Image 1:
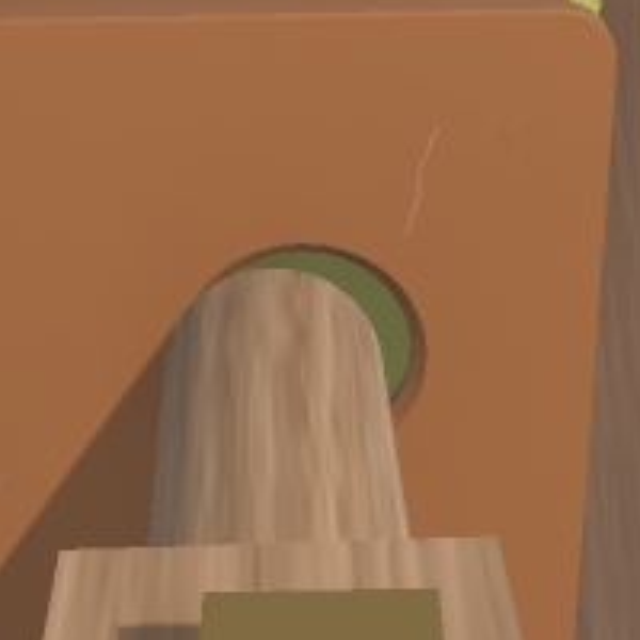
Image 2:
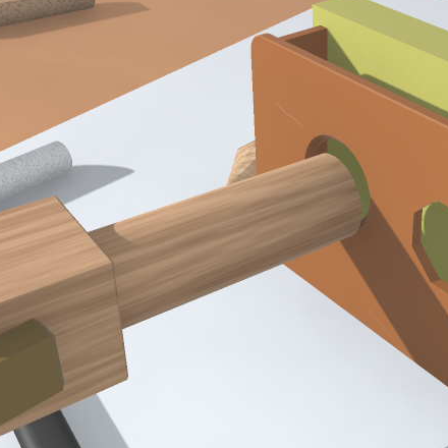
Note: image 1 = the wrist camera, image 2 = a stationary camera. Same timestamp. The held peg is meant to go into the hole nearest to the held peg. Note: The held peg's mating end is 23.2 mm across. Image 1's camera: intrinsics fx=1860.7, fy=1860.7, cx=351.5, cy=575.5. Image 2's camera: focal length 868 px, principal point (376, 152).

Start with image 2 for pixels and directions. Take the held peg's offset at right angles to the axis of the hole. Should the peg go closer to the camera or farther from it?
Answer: Closer

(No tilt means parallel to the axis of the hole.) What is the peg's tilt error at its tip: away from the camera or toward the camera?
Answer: The tip is off by 3° toward the camera.

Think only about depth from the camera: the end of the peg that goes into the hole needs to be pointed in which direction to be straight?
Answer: Away from the camera

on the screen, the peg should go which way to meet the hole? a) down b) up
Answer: b

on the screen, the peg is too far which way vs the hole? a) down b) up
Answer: a

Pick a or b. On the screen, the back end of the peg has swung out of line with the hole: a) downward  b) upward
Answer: b
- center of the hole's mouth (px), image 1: (302, 359)
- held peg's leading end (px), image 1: (274, 370)
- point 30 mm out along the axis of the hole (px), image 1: (307, 505)
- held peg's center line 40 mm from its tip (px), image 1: (280, 550)
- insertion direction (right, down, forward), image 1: [-0.04, -0.56, 0.83]
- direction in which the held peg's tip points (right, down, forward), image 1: [-0.05, -0.50, 0.87]
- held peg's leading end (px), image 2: (335, 195)
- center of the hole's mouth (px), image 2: (336, 183)
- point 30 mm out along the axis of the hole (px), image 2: (242, 223)
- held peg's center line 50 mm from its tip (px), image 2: (162, 259)
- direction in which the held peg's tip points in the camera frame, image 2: [0.78, -0.27, 0.56]
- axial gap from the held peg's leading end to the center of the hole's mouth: 0.10 cm
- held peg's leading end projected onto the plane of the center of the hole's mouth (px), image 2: (338, 193)
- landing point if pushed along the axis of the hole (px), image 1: (274, 366)

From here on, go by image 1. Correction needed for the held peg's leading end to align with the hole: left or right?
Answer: right

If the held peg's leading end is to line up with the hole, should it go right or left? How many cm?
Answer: right, 0.30 cm
